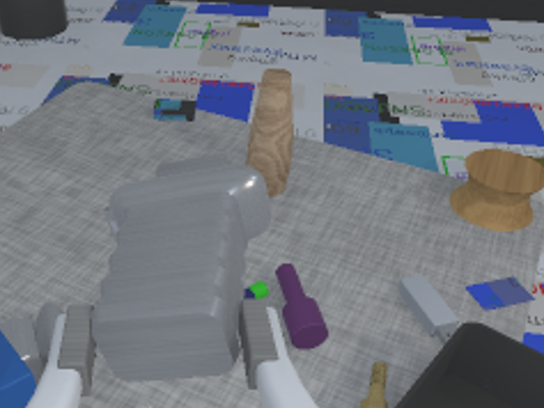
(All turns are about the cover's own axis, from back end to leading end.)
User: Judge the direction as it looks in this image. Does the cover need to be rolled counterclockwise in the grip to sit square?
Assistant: No
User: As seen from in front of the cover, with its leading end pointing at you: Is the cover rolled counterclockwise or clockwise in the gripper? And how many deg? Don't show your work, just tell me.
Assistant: Clockwise, 15°
